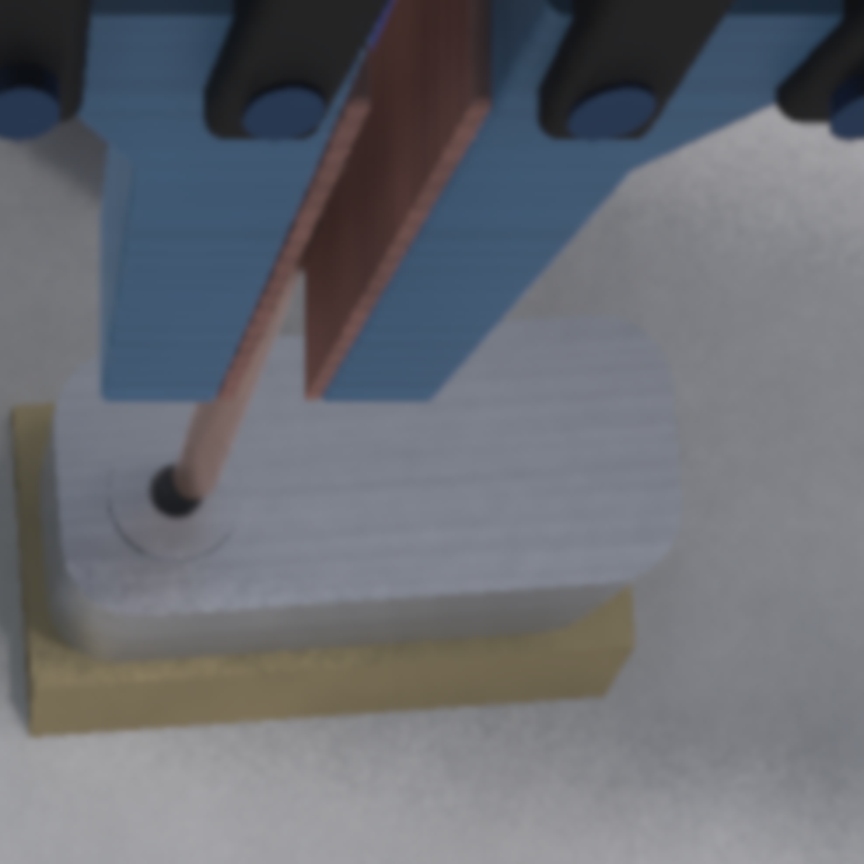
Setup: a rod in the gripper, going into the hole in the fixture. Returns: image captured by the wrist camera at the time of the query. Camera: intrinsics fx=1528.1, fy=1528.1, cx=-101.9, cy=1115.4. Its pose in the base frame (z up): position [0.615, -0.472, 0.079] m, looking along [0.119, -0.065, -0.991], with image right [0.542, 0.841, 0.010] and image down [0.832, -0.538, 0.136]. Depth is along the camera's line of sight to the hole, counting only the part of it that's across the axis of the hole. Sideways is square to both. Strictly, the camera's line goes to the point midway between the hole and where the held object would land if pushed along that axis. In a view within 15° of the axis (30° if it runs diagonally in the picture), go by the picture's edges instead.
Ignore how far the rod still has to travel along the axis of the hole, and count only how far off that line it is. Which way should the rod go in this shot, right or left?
It should go left.
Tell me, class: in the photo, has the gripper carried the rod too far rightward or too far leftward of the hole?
It has carried it too far rightward.
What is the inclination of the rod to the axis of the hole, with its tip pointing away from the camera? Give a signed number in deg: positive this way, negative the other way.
6
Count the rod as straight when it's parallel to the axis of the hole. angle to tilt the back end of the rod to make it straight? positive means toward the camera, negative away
-6°
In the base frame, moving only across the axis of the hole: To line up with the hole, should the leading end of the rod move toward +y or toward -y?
-y
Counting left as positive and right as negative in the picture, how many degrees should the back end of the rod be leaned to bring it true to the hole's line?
-2°
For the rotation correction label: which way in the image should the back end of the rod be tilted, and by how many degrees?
Right, 2°
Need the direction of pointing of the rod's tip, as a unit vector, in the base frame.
[0.09, 0.04, -0.99]
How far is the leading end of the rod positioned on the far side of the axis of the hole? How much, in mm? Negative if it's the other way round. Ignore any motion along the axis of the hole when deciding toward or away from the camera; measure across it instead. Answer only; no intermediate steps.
2.5
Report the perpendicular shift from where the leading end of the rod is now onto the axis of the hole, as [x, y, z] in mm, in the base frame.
[0.2, -2.9, 0.2]
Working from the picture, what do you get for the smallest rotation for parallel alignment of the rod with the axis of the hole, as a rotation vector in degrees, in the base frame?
[-6, -2, -1]
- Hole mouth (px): [176, 491]
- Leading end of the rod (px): [196, 475]
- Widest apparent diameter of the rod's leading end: 47 px
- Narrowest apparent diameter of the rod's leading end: 45 px
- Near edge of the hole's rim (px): [166, 513]
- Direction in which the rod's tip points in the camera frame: [0.07, -0.08, 0.99]
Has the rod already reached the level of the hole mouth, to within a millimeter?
Yes
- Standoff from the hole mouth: 0.5 mm
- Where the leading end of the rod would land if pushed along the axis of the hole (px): [195, 477]
